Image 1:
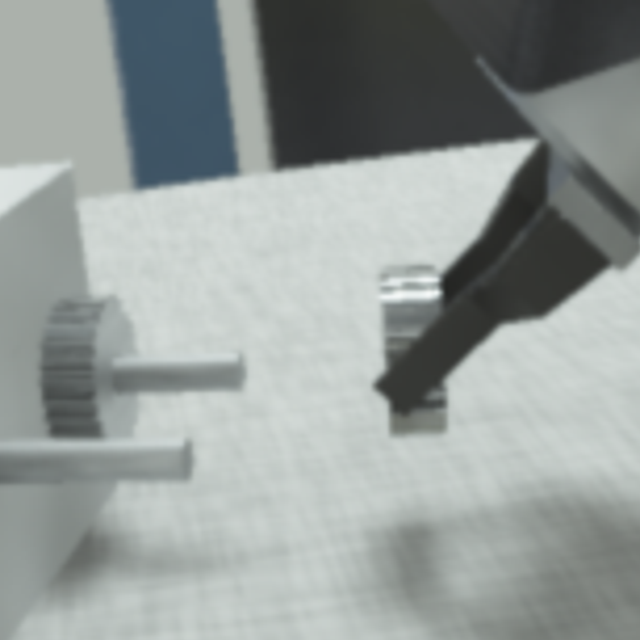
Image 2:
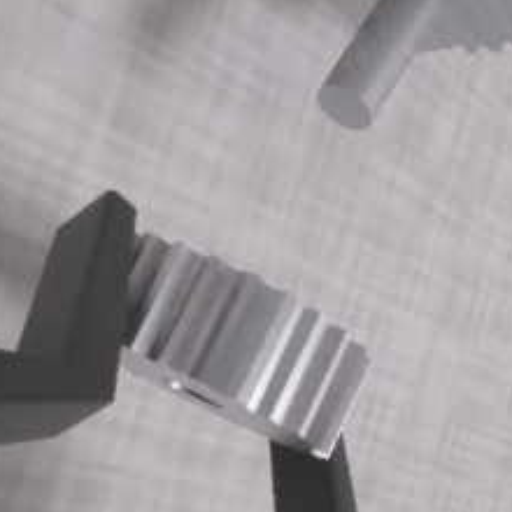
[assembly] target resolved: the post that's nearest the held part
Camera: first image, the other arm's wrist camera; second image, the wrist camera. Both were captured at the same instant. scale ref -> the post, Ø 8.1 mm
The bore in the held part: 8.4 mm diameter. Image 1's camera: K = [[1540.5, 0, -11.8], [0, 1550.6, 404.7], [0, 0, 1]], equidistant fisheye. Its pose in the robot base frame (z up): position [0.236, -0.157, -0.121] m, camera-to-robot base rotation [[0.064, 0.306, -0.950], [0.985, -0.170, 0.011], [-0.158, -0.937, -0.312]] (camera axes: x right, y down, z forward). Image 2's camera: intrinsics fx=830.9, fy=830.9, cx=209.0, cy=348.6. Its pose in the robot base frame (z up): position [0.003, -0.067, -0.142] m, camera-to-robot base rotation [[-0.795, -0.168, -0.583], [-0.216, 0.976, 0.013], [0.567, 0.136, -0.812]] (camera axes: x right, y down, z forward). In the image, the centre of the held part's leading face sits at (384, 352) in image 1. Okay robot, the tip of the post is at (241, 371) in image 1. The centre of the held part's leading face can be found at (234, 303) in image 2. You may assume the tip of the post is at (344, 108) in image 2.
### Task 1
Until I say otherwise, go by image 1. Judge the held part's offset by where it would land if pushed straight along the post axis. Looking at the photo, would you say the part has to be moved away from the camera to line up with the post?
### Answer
Yes

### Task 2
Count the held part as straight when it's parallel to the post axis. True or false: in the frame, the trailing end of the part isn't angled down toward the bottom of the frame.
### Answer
True

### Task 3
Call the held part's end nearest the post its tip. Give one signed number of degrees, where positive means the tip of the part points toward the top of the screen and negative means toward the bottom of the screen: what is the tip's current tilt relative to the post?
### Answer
-2

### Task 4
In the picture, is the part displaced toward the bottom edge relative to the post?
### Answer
No

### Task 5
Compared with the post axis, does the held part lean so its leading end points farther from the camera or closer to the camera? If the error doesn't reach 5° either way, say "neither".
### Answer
closer

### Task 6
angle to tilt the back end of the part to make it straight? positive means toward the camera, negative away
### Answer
+8°
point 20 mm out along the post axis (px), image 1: (335, 368)
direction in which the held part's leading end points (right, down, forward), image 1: [-0.97, 0.06, 0.25]
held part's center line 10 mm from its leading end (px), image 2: (197, 379)
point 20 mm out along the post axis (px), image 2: (264, 231)
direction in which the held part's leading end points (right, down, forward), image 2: [0.44, -0.89, 0.13]
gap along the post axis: 31 mm
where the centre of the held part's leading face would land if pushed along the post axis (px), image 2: (360, 107)
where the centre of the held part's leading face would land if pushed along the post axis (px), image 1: (240, 358)

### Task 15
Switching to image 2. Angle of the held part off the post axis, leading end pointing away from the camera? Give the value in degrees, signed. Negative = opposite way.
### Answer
-5

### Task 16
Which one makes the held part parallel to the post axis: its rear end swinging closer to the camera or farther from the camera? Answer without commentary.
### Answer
closer
